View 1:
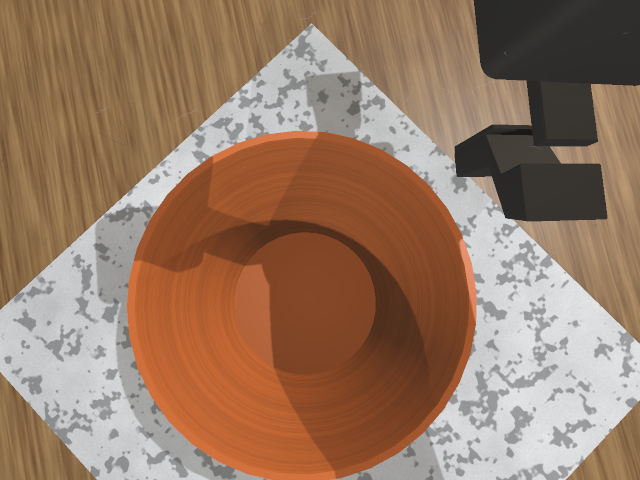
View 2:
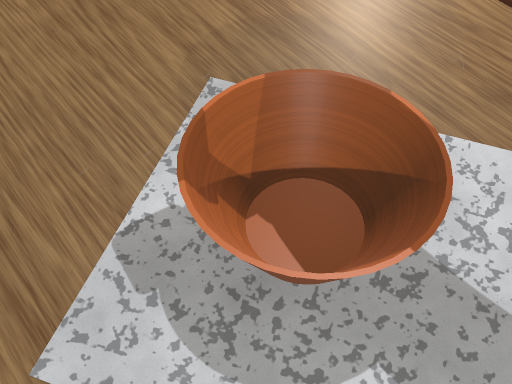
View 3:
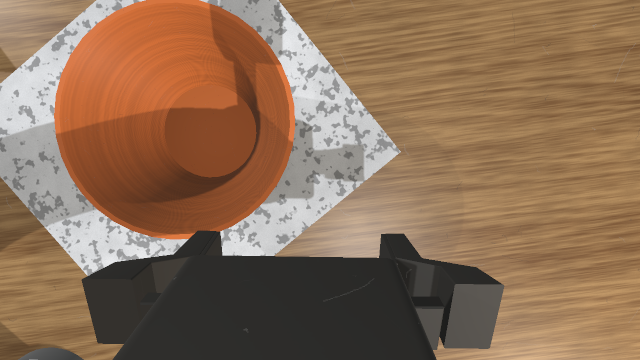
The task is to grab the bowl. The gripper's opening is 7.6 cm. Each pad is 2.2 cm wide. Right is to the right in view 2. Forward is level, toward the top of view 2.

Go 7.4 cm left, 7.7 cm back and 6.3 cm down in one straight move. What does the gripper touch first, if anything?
Nothing
